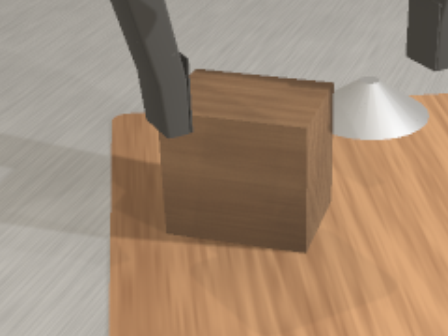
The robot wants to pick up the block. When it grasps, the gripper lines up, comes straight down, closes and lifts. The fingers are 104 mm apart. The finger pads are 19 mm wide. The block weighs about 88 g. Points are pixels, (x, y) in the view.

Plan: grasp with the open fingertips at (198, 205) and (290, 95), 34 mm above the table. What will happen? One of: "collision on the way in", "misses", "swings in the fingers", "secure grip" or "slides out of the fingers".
secure grip
